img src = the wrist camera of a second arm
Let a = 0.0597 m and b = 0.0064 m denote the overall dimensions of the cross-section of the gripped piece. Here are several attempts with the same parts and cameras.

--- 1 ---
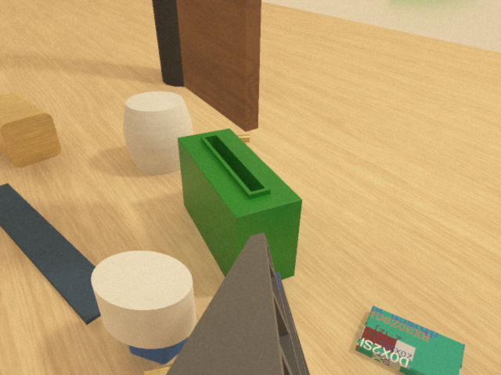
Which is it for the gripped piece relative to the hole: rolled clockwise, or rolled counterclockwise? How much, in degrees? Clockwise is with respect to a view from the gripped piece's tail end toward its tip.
Counterclockwise, 7°

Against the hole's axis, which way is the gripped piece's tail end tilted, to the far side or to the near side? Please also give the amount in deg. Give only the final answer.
Near side, 2°

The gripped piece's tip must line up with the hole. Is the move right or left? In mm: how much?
Right, 6 mm

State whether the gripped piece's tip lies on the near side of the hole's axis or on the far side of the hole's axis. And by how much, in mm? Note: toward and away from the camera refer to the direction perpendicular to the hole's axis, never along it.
Far side, 3 mm
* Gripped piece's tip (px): (217, 105)
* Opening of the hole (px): (231, 160)
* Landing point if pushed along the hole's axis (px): (219, 157)

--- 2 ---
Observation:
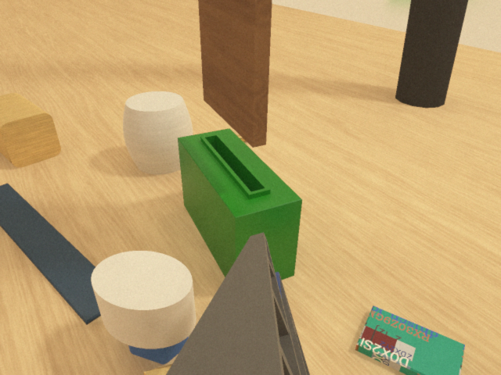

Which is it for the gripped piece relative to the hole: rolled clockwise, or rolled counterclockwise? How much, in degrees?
0°

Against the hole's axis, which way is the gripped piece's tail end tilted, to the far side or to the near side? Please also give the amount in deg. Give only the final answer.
0°

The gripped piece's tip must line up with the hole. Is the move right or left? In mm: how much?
0 mm

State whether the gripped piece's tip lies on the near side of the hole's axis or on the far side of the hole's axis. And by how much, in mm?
0 mm
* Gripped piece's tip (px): (231, 120)
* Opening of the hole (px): (231, 160)
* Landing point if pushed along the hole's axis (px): (231, 159)

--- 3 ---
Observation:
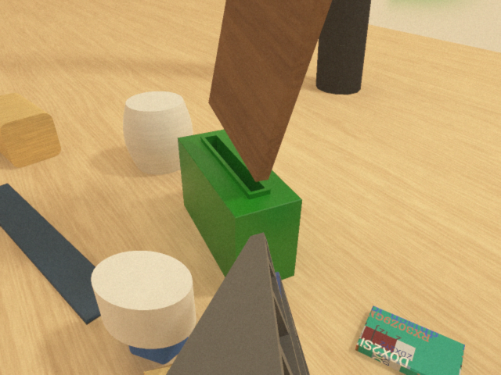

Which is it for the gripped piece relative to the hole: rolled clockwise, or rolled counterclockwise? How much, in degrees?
Counterclockwise, 1°

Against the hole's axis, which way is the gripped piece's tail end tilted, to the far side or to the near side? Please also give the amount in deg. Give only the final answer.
Near side, 12°

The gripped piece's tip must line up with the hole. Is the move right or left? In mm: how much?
Left, 2 mm

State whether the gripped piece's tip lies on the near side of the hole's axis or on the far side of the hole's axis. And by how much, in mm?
Near side, 2 mm
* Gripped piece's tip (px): (235, 138)
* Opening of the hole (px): (231, 160)
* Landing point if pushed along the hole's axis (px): (235, 161)

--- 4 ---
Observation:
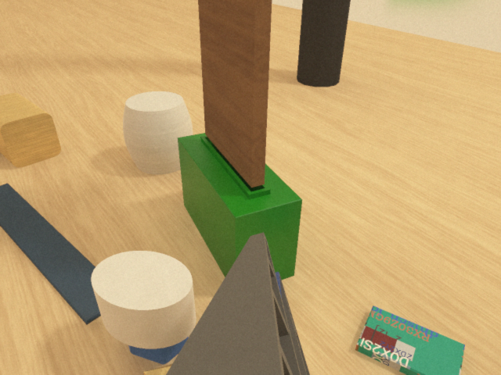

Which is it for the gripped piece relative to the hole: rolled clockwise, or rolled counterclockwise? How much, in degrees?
0°

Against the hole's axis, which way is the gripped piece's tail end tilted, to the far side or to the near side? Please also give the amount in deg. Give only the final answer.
0°

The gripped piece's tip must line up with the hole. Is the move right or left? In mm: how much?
0 mm

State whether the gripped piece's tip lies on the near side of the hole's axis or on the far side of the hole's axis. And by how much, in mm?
0 mm
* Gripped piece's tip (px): (231, 156)
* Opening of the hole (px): (231, 160)
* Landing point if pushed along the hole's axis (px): (231, 160)

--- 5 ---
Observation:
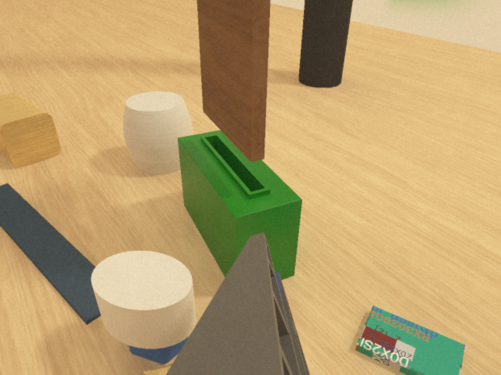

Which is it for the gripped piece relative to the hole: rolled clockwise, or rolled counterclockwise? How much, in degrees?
0°

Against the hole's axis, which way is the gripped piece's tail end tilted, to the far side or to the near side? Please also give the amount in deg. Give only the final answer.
0°

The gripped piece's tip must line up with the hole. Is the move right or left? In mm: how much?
Right, 1 mm

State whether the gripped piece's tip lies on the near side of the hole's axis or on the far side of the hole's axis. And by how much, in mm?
Near side, 2 mm
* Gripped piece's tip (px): (230, 133)
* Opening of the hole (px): (231, 160)
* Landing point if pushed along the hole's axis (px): (230, 162)

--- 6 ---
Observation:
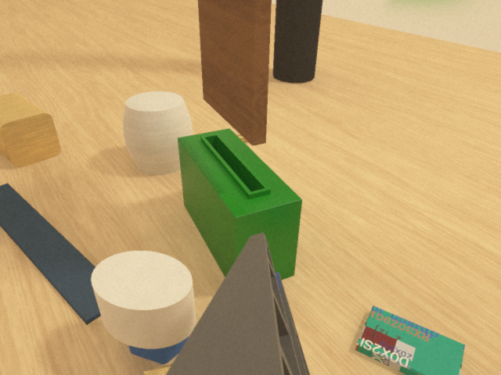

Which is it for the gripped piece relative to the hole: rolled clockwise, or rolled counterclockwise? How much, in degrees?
0°

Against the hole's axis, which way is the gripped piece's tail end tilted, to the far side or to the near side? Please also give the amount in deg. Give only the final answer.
0°

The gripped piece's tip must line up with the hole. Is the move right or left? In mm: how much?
0 mm

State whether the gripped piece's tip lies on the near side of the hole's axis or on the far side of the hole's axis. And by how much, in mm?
0 mm
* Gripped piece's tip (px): (231, 118)
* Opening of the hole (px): (231, 160)
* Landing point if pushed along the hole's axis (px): (231, 160)

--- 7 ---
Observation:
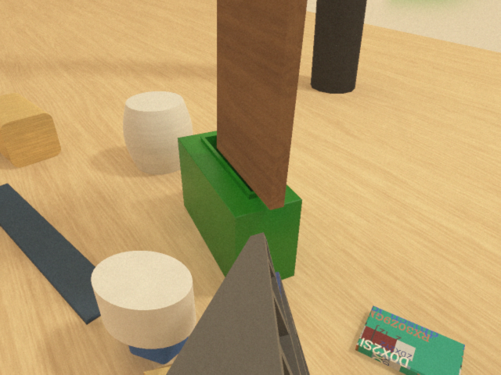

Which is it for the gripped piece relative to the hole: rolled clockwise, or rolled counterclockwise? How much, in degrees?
0°

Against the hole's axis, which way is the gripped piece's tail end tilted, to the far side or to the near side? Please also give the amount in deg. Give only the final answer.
Far side, 1°

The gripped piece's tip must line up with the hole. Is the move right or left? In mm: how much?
Left, 7 mm

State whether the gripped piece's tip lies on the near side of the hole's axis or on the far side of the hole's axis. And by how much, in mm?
Near side, 18 mm
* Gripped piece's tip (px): (246, 174)
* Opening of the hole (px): (231, 160)
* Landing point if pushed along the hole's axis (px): (246, 178)

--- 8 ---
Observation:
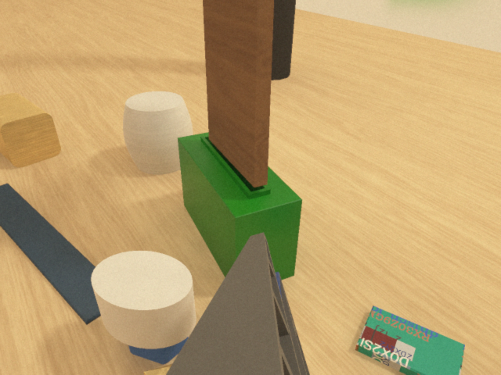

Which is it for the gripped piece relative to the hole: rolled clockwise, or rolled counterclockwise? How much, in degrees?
Clockwise, 1°

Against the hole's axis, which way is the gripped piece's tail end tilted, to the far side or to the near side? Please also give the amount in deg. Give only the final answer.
Far side, 4°

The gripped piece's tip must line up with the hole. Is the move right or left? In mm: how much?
Left, 2 mm

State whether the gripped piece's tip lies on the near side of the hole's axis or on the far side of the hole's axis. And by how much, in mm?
Near side, 3 mm
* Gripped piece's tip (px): (234, 159)
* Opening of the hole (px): (231, 160)
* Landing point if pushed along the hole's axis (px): (234, 163)
